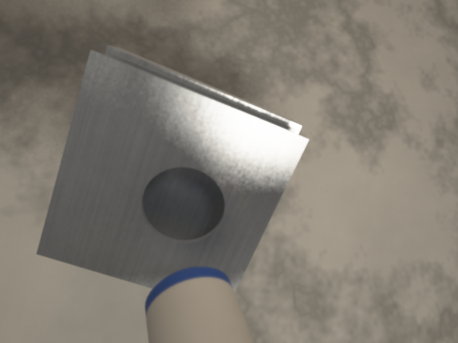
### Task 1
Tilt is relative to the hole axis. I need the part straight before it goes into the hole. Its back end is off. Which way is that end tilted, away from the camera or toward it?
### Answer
Away from the camera.
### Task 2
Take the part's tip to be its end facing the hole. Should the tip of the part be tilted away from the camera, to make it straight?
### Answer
Yes
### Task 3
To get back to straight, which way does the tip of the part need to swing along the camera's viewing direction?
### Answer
Away from the camera
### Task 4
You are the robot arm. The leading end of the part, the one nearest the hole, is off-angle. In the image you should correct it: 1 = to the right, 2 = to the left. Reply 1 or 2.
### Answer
1
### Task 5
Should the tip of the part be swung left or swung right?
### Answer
It should be swung right.
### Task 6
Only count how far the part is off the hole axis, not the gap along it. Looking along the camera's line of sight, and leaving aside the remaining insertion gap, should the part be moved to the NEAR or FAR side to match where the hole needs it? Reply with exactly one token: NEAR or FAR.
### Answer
NEAR
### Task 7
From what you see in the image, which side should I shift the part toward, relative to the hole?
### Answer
The left
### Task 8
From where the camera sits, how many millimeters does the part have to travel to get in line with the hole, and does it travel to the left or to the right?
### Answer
6.4 mm, to the left
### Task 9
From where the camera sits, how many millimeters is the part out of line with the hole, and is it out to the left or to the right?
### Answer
6.4 mm, to the right
